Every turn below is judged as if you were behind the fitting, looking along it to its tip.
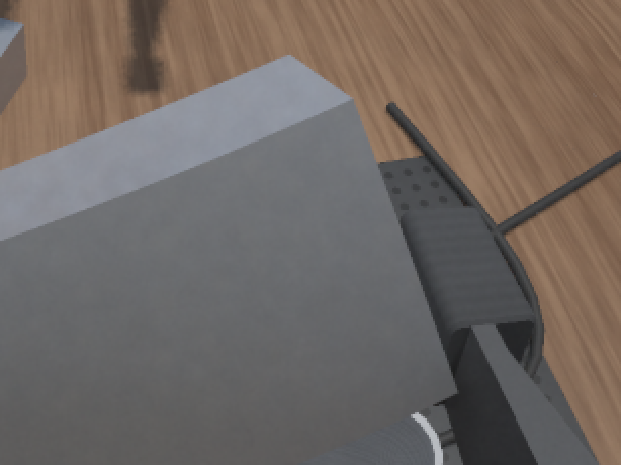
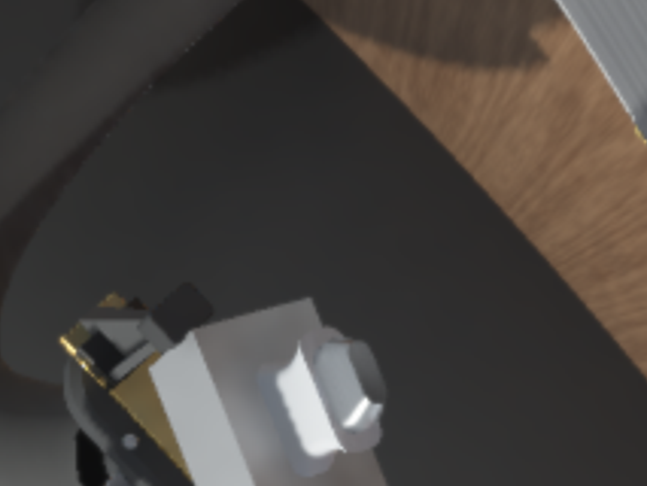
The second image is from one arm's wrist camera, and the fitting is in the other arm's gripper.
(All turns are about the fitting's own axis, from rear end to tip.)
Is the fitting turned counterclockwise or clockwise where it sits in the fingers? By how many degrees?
24 degrees counterclockwise
